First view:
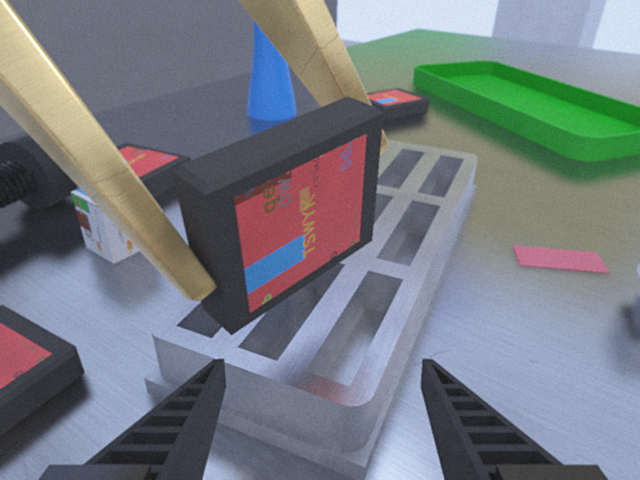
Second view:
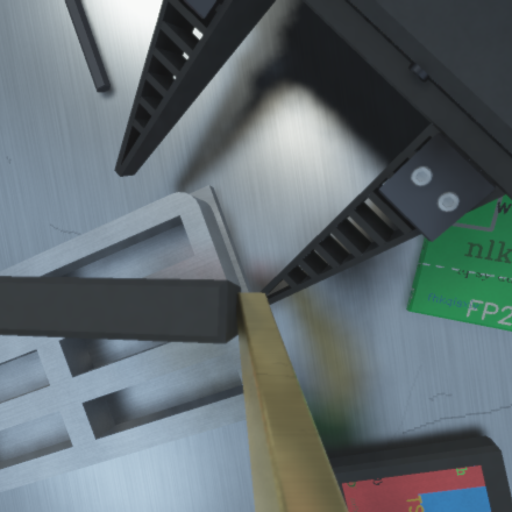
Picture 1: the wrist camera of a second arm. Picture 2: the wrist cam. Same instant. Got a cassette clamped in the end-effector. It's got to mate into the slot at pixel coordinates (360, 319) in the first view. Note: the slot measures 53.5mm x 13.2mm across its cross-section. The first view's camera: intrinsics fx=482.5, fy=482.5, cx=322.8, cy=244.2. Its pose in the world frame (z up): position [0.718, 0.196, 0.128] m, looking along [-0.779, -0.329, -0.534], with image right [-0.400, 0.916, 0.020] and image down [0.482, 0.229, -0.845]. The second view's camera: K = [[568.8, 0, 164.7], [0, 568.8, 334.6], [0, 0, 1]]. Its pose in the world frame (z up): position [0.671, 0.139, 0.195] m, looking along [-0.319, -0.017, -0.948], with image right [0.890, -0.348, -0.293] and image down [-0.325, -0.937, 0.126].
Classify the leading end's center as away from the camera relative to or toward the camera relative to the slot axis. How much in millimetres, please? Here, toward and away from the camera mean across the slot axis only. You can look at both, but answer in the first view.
Toward, 5.9 mm
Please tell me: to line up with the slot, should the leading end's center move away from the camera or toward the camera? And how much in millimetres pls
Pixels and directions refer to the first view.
Away, 5.9 mm
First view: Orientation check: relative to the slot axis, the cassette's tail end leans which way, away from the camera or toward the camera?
Toward
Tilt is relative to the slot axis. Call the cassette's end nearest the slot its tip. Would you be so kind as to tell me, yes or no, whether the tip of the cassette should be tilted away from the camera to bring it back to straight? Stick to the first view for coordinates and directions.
No
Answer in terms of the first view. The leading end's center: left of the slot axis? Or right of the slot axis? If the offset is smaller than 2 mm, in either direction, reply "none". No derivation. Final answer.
Left
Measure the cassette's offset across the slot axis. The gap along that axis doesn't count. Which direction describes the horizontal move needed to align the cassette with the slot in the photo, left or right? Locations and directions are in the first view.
Right
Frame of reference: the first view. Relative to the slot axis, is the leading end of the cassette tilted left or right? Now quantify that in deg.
Right, 0.6 deg
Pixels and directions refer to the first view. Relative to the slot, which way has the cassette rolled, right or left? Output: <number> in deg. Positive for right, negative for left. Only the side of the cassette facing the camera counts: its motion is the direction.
-21.7
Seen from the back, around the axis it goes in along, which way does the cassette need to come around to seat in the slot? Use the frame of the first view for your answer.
Counterclockwise
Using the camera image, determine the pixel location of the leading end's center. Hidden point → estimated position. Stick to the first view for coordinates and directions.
(294, 275)
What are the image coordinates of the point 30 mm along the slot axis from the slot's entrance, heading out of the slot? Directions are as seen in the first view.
(366, 238)
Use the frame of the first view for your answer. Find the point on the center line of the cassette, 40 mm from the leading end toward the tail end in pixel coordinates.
(288, 150)
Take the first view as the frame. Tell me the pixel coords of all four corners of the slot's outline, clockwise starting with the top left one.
(368, 270), (403, 279), (349, 386), (305, 371)
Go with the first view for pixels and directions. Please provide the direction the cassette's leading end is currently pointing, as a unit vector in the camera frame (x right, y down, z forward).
[0.00, 0.77, 0.64]
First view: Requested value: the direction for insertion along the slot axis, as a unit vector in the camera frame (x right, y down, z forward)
[-0.02, 0.85, 0.53]
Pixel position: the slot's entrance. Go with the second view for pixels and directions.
(111, 267)
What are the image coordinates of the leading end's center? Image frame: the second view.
(144, 308)
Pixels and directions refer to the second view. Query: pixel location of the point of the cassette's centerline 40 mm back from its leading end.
(100, 308)
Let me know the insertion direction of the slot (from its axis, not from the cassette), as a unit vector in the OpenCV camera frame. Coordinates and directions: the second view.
[0.29, -0.13, 0.95]
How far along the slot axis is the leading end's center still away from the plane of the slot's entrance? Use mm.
20.5 mm
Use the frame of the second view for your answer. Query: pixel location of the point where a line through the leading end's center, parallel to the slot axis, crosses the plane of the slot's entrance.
(166, 302)
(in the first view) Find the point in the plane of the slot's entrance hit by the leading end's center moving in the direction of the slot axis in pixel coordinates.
(295, 330)
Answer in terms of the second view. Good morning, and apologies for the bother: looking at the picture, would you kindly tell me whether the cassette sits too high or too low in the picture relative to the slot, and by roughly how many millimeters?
Too low, by 13.0 mm
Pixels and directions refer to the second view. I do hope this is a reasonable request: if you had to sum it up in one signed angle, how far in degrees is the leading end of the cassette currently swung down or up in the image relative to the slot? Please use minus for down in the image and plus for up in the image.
-3.9°
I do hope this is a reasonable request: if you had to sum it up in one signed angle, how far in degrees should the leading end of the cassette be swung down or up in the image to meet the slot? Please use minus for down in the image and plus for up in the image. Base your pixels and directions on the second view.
+3.9°
